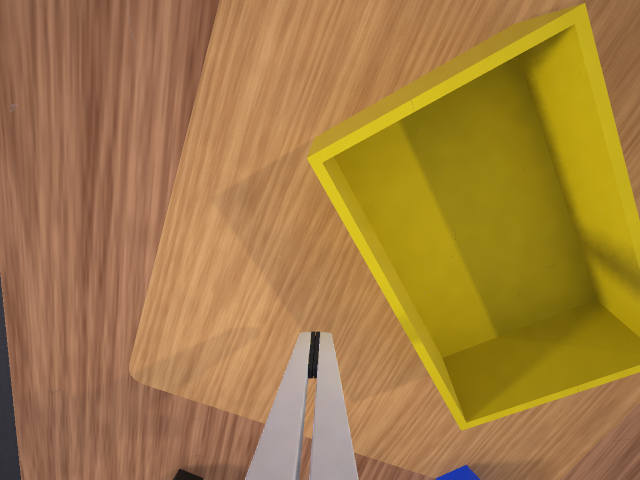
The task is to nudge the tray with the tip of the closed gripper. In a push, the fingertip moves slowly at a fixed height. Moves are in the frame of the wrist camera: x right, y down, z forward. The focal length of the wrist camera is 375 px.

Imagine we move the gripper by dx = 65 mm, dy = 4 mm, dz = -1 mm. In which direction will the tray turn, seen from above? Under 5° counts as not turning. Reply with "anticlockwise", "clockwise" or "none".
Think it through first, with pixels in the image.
The push goes from [316, 336] to [457, 345].
In the image, it goes mostly right.
The center of mass is at [480, 237]. Projected to the push's height, it's at [498, 257].
The push's line passes below the center of mass.
Pushing right, below the center of mass, turns it counterclockwise.
Answer: anticlockwise
